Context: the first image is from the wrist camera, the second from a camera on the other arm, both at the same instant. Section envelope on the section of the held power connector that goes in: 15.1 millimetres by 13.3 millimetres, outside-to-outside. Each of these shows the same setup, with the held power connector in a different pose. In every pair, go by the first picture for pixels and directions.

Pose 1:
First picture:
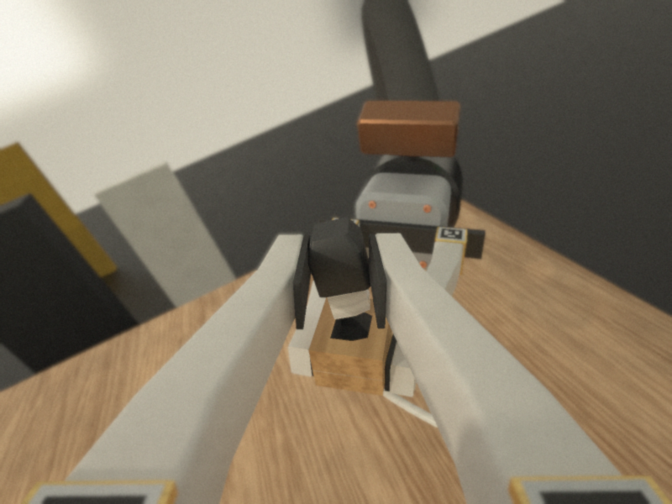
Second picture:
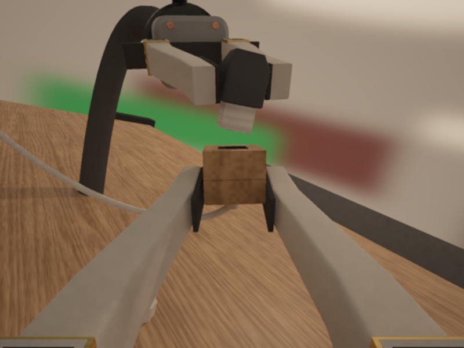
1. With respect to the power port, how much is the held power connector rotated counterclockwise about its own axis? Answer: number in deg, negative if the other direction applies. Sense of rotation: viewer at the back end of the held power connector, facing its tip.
+11.7
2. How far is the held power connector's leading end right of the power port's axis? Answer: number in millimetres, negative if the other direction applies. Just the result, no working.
+0.8
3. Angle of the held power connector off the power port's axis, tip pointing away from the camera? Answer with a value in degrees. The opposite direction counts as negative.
-9.1
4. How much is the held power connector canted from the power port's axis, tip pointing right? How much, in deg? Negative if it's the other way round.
+9.4

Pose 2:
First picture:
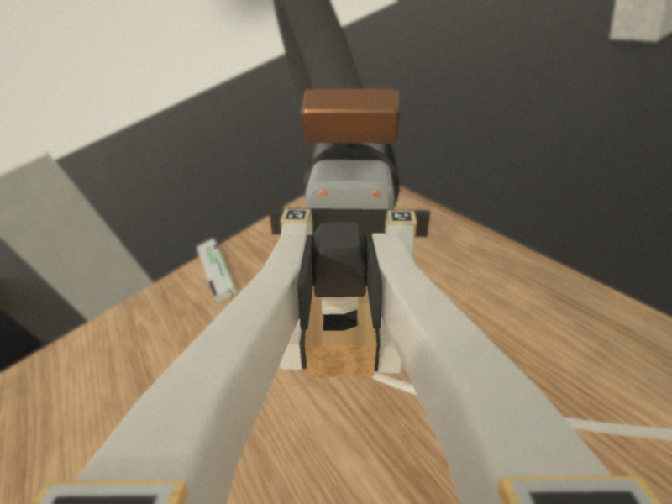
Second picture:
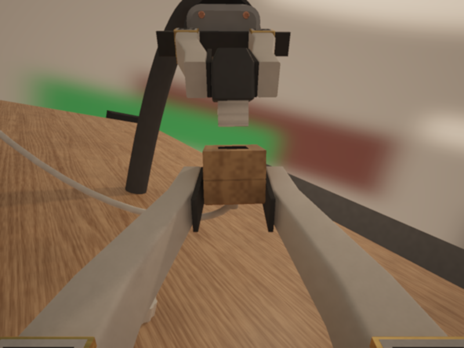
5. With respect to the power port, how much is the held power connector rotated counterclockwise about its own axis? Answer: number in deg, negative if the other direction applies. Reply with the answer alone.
0.0
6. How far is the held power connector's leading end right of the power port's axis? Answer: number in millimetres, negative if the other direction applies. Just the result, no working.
0.0
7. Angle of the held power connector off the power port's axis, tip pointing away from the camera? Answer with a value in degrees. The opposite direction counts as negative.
0.0
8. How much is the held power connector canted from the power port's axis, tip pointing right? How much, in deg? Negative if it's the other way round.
0.0

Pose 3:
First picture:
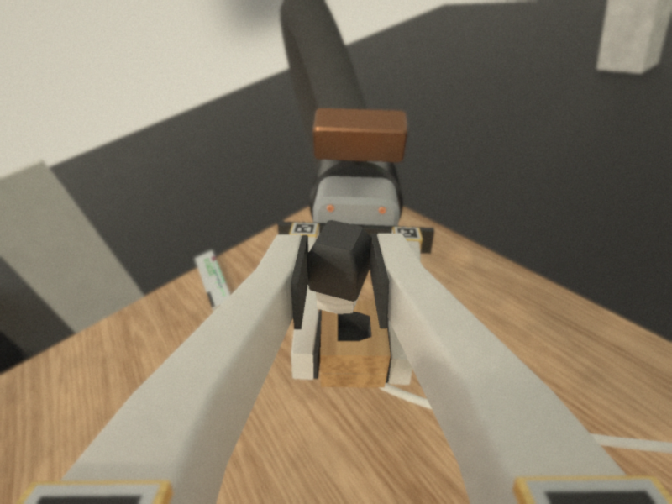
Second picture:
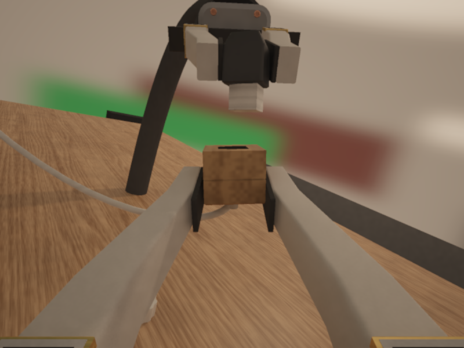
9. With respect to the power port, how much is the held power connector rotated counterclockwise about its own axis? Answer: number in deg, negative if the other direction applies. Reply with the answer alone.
-19.8
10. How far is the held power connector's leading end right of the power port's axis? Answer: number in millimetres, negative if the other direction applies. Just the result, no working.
-6.2
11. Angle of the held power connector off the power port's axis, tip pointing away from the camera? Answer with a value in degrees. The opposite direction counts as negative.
+2.4
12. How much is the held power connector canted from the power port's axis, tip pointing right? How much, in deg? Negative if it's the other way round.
+1.9

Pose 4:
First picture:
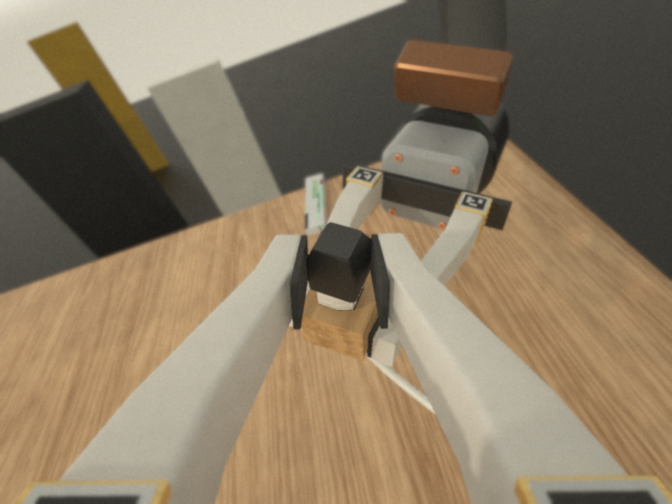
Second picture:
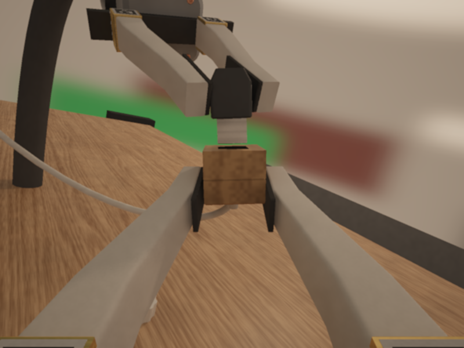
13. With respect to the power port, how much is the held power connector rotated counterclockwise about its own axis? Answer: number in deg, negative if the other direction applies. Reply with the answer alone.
-0.6
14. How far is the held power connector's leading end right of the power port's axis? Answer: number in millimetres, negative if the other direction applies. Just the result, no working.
-0.4
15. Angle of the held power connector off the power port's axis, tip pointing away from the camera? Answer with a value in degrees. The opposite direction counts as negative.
+0.8
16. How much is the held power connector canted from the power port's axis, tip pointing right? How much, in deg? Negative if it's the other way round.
-1.0

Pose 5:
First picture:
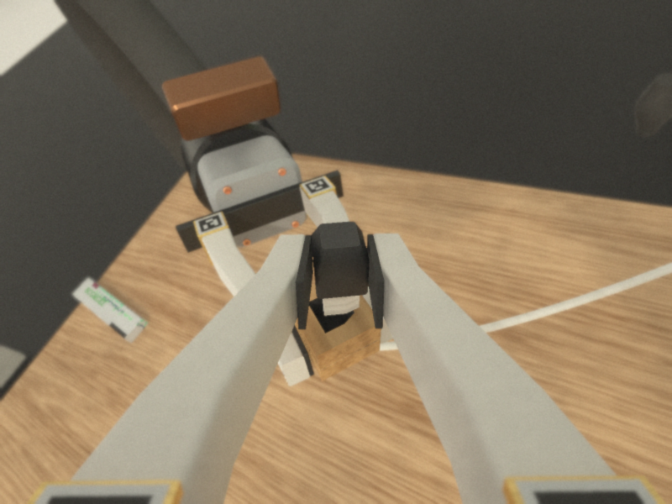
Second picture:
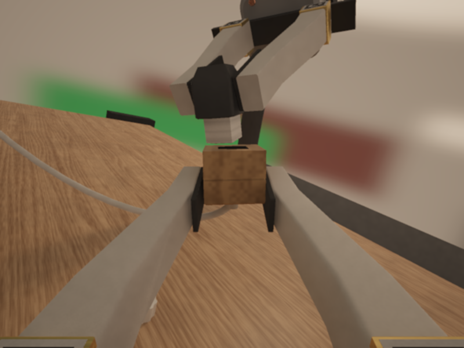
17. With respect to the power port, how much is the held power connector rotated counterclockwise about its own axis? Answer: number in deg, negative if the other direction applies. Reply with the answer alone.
-21.6
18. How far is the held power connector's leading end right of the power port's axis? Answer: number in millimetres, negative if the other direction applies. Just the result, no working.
+3.5
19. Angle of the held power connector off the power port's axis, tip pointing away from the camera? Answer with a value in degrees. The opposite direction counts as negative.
-6.8
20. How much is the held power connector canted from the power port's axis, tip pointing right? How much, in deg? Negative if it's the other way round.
-2.7
